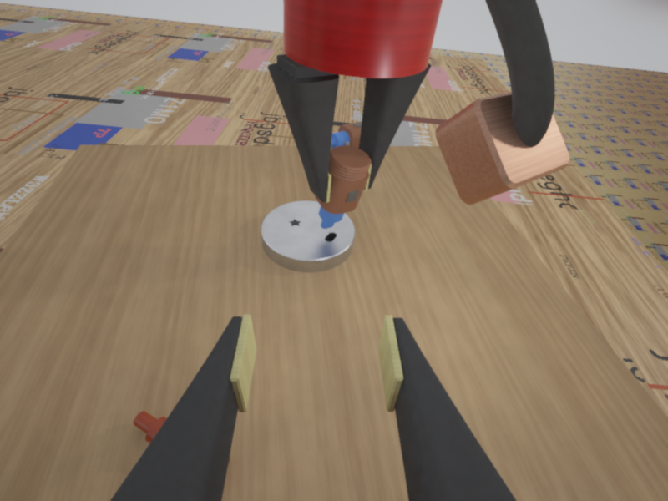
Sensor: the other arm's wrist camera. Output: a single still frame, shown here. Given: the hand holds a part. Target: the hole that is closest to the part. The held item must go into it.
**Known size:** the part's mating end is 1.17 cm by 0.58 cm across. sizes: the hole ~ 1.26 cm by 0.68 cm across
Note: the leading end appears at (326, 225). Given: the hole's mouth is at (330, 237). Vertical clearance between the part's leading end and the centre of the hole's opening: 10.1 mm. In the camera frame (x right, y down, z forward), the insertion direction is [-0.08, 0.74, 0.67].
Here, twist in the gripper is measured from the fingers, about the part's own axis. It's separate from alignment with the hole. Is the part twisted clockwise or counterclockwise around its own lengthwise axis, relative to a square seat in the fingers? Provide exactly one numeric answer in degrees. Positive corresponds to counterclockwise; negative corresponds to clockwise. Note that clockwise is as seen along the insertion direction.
-0.5
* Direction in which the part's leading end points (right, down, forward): [-0.26, 0.65, 0.71]
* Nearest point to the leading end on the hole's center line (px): (331, 227)
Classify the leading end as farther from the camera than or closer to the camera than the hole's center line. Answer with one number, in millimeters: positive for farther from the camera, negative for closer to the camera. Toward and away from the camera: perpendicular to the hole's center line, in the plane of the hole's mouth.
2
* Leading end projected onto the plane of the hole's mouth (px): (326, 235)
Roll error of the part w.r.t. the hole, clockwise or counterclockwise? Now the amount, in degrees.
30.1° clockwise
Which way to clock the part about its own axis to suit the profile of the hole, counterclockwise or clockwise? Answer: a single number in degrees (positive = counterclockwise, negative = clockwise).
30.1
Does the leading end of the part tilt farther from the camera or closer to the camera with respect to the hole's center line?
Farther
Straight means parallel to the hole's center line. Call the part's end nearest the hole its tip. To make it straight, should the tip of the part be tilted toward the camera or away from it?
The tip should be tilted 4.5° toward the camera.
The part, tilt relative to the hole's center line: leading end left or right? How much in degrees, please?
10.6° left
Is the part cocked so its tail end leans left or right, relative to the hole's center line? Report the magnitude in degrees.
10.6° right
